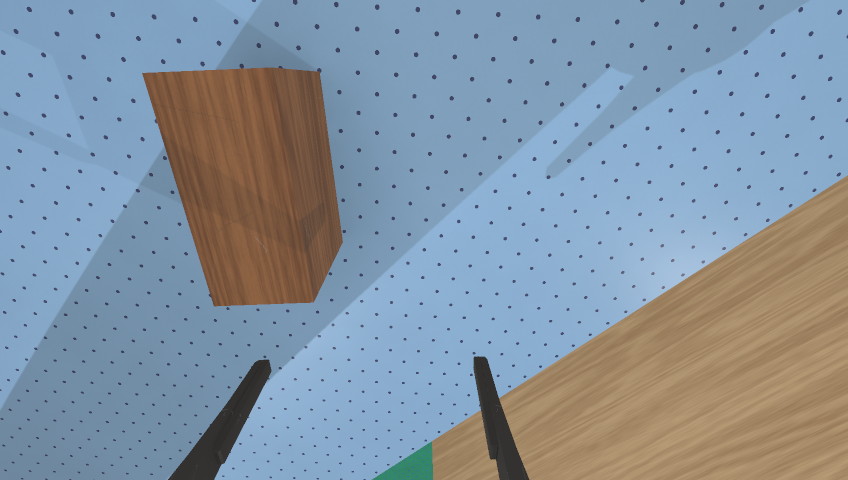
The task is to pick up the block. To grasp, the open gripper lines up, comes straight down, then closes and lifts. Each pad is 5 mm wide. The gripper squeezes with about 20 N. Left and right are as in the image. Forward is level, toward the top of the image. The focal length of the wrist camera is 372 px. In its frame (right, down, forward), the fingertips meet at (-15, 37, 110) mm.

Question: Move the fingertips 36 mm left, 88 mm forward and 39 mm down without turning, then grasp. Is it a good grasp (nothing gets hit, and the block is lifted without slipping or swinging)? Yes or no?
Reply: No

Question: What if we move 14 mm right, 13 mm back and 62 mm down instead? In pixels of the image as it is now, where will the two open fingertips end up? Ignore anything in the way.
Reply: (354, 293) and (483, 291)

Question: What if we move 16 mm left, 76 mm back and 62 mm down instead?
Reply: (306, 396) and (420, 394)

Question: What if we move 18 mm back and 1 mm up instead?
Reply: (278, 413) and (470, 410)

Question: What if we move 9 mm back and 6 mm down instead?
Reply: (282, 374) and (469, 371)

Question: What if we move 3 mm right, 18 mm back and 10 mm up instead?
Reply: (277, 435) and (483, 432)

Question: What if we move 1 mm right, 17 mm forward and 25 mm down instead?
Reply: (292, 272) and (468, 269)
